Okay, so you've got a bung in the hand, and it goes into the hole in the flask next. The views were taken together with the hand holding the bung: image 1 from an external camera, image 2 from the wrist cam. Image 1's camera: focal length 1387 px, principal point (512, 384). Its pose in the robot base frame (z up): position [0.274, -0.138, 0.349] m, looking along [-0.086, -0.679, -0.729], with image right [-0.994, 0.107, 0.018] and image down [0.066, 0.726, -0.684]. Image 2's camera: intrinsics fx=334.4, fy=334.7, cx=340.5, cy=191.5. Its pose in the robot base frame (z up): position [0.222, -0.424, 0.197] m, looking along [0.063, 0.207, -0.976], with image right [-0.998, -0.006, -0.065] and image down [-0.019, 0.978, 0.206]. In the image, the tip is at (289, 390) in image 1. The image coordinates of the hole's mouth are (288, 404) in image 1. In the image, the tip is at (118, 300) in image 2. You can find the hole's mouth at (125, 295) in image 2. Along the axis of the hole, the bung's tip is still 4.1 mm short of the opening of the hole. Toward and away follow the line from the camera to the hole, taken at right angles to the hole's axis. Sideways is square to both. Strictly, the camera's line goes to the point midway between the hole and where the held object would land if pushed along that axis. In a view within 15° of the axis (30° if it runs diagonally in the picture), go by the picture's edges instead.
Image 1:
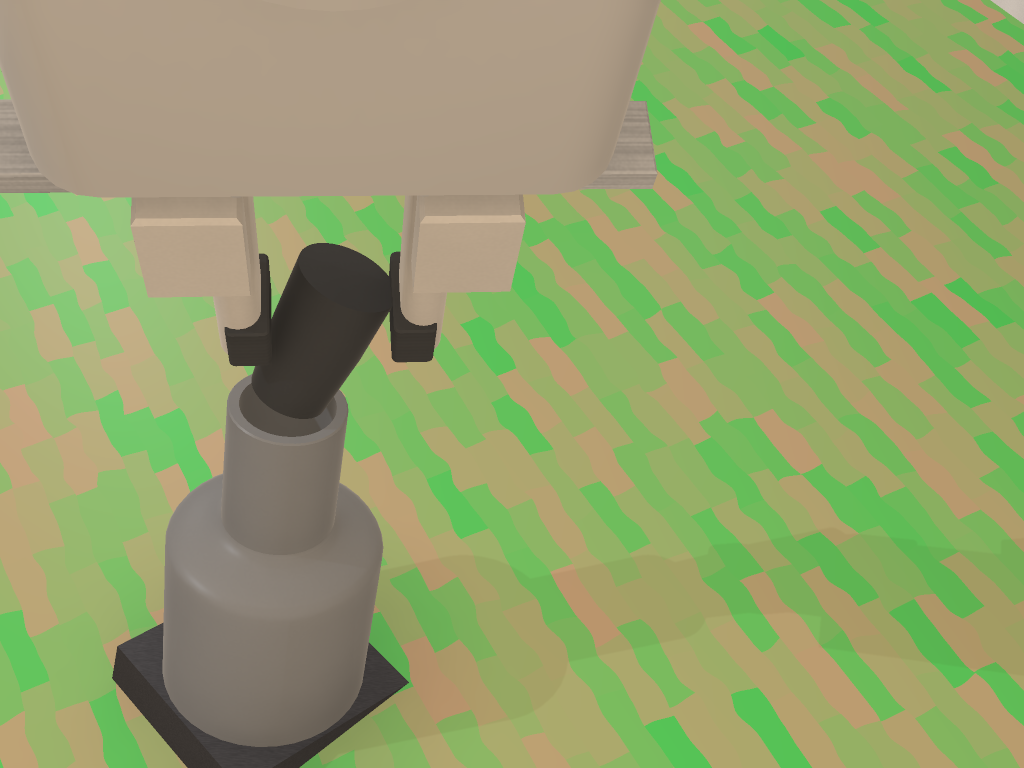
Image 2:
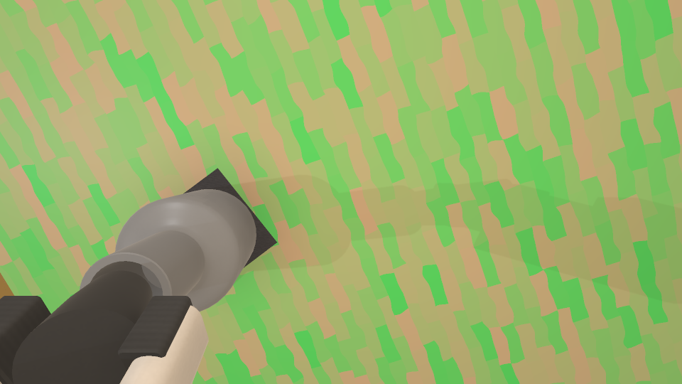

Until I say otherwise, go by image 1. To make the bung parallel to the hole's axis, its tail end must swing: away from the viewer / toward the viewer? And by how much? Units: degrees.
1° toward
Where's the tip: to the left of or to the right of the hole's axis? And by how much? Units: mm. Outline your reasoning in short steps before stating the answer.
Tip at (289, 390), hole at (288, 404)
Gap along the axis ≈ 4.1 mm
Pushed straight in, it lands at (287, 404)
Its miss has a component of 0.5 px to the left
Scale that way ≈ 4.2 px/mm
Offset = 0.5 / 4.2 = 0.1 mm
Final answer: 0.1 mm left
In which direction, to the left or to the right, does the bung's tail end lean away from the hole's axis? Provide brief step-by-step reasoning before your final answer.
Tip at (289, 390)
30 mm back along its center line: (337, 296)
If it were straight, that would be at (298, 288)
The difference has a component of 40.1 px to the right
At about 4.46 px/mm, that's 40.1 / 4.46 = 9.0 mm
Its tail end leans asin(9.0 / 30) = 17° that way, so its tip points to the left
Final answer: right
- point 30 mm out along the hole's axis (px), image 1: (297, 304)
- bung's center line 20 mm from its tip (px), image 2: (102, 328)
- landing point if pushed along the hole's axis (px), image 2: (125, 295)
